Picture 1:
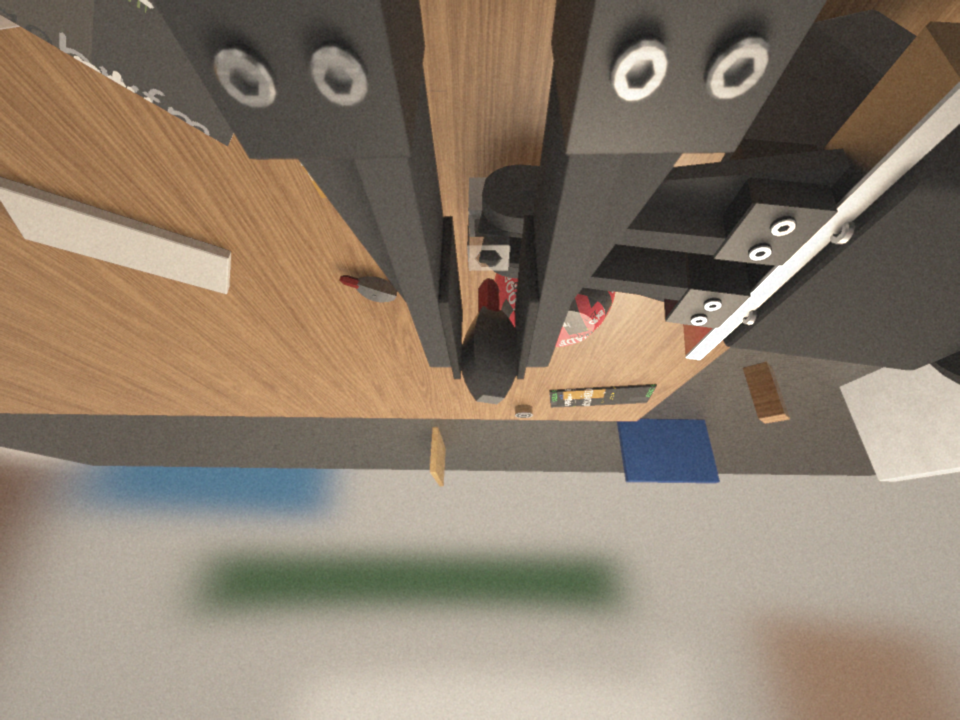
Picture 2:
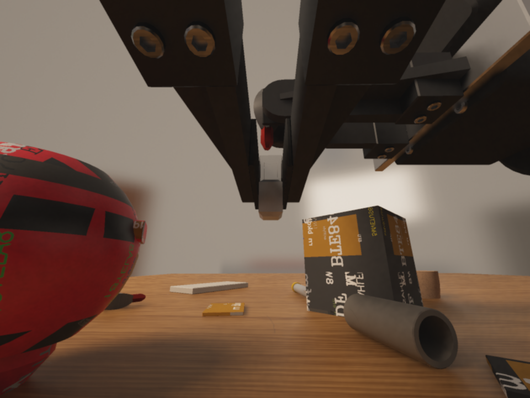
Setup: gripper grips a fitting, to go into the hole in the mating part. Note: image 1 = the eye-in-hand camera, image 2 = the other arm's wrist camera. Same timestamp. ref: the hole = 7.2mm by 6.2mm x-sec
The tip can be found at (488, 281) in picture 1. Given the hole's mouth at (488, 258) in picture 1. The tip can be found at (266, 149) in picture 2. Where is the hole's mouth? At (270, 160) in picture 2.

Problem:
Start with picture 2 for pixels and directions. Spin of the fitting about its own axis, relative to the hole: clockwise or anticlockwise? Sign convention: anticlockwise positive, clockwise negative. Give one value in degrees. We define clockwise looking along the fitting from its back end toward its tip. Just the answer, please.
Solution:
-22
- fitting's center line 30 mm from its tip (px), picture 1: (490, 382)
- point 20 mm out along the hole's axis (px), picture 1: (488, 320)
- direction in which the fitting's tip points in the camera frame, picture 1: [0.00, -0.89, 0.45]
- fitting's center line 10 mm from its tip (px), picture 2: (267, 131)
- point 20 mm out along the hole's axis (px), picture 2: (270, 125)
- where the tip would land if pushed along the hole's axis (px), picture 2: (266, 160)
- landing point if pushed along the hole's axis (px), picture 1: (488, 263)
